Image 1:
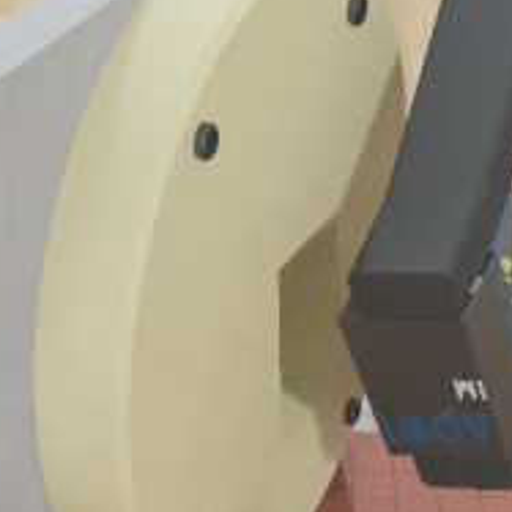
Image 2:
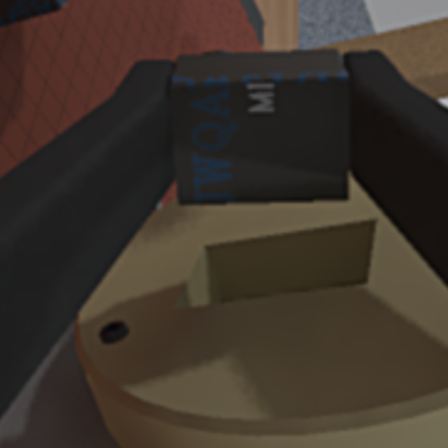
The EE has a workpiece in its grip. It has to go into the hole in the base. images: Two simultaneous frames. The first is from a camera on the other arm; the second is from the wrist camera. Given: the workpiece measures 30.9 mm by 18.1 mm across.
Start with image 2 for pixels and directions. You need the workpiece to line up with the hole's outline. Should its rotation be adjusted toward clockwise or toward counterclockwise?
It should be adjusted toward clockwise.
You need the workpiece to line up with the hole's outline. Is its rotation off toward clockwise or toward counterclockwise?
It's off toward counterclockwise.
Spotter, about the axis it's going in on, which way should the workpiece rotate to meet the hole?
Clockwise
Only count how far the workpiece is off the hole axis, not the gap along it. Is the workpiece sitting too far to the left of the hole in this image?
No
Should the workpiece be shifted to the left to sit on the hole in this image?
Yes
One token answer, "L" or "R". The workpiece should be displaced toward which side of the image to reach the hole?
L
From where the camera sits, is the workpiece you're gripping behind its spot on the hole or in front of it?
Behind
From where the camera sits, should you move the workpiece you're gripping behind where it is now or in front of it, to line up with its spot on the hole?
In front
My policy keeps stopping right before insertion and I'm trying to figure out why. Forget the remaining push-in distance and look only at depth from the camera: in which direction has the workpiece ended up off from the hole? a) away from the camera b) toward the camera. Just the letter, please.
a
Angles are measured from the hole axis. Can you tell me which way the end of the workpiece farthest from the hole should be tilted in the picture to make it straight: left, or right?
Left
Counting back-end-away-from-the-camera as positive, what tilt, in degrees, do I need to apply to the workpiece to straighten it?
4 degrees
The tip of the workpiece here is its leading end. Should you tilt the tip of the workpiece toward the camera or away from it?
toward
